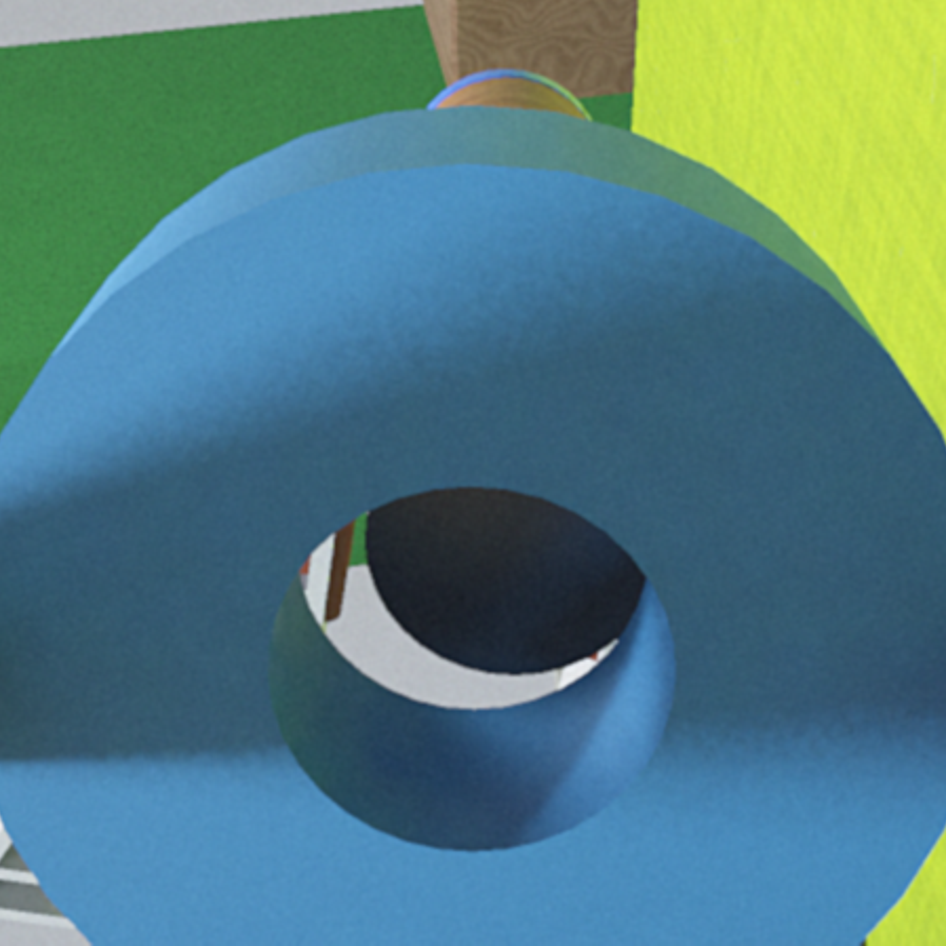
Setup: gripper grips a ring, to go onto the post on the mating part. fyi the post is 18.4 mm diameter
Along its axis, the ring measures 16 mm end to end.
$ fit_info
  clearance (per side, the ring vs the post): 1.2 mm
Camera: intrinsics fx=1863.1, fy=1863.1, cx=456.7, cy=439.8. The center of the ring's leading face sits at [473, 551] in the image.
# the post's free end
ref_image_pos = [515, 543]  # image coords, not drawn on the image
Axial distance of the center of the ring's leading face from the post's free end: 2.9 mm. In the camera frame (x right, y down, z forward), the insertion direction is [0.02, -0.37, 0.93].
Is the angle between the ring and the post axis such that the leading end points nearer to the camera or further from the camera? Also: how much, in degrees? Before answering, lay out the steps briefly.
Leading end at [473, 551]
10 mm back along its center line: [472, 625]
If it were straight, that would be at [471, 630]
The difference has a component of 5.4 px nearer to the camera
At about 16.4 px/mm, that's 5.4 / 16.4 = 0.3 mm
Its rear end leans asin(0.3 / 10) = 2° that way, so its leading end points further from the camera
Answer: 2° further

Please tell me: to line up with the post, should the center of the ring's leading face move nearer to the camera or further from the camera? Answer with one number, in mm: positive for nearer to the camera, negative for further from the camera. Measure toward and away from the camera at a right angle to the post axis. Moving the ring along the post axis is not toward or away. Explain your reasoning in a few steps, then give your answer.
Leading end at [473, 551], post at [515, 543]
Gap along the axis ≈ 2.9 mm
Pushed straight on, it lands at [474, 530]
Its miss has a component of 12.3 px nearer to the camera
Scale that way ≈ 14.93 px/mm
Offset = 12.3 / 14.93 = 0.8 mm
Answer: -0.8

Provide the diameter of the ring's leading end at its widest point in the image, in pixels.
893

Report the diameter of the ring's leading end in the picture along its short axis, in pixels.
820

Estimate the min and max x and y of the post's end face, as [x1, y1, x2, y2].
[364, 402, 666, 675]

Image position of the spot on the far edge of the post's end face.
[515, 675]

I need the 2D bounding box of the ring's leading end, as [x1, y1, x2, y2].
[28, 105, 919, 929]

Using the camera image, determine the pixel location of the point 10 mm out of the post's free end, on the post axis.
[517, 619]

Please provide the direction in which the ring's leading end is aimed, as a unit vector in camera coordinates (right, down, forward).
[0.02, -0.34, 0.94]

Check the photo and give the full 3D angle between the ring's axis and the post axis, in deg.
2
